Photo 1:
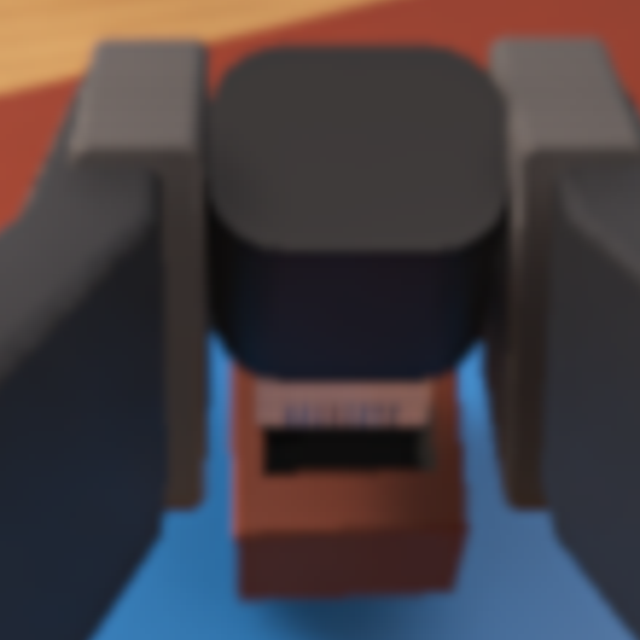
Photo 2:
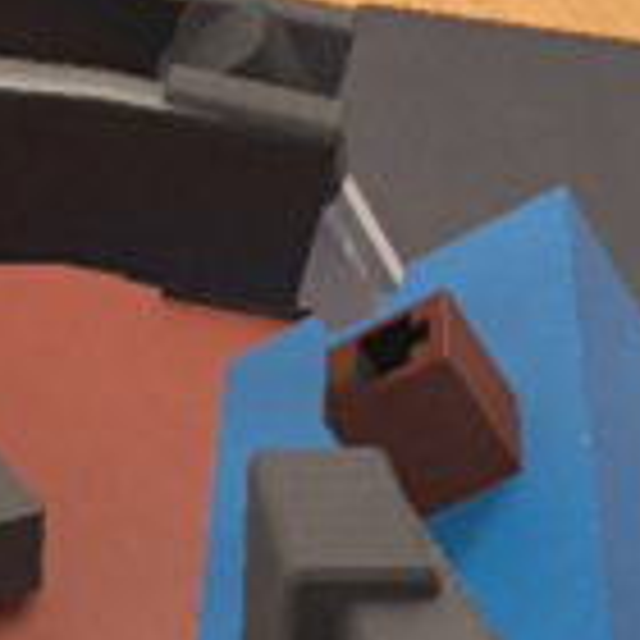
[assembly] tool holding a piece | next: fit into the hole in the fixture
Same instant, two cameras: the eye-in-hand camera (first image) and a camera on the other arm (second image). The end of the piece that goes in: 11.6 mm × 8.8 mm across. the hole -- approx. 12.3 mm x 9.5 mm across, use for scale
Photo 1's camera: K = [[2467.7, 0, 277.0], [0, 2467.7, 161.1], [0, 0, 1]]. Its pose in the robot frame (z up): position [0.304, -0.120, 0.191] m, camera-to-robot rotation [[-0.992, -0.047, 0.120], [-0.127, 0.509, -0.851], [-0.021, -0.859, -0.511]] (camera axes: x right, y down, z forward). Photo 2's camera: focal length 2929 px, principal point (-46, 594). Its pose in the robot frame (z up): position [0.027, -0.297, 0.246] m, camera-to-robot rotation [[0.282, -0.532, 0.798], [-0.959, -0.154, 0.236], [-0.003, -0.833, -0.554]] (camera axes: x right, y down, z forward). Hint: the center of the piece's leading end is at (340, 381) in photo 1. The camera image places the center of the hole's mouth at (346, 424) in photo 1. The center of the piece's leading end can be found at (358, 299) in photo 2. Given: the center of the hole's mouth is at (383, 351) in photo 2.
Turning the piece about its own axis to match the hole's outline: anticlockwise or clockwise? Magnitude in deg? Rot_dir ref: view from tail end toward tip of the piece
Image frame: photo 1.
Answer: 2° anticlockwise
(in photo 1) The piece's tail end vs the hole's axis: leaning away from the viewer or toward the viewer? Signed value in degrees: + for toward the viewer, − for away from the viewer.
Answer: -3
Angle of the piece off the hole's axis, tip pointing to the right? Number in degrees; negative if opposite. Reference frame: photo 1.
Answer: 0
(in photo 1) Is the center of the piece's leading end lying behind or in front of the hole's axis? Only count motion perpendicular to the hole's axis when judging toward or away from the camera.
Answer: behind
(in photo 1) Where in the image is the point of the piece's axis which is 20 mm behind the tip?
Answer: (349, 255)
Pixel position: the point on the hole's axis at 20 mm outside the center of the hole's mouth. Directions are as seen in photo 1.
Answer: (354, 323)
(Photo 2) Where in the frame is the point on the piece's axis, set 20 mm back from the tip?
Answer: (274, 155)
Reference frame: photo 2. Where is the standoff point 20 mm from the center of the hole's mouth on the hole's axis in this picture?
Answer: (291, 214)
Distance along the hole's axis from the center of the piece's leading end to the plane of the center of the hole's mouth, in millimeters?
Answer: 6.9 mm
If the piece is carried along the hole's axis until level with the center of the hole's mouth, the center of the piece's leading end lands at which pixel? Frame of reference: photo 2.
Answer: (389, 345)
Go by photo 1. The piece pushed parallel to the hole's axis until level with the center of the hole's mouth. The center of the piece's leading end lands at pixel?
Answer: (337, 414)
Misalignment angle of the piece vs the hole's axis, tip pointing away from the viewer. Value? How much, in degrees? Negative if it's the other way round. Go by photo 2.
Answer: 1
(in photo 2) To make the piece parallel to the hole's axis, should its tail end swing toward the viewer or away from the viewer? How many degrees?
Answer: 1° away
